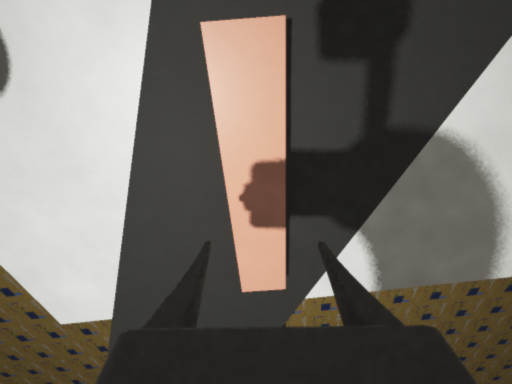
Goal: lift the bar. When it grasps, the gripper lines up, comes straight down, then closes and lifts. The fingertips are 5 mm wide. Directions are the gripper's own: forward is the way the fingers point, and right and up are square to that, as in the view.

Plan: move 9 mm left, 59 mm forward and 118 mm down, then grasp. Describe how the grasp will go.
The fingers miss it, and close on air.

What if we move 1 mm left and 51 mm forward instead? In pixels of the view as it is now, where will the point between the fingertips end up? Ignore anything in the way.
(259, 197)
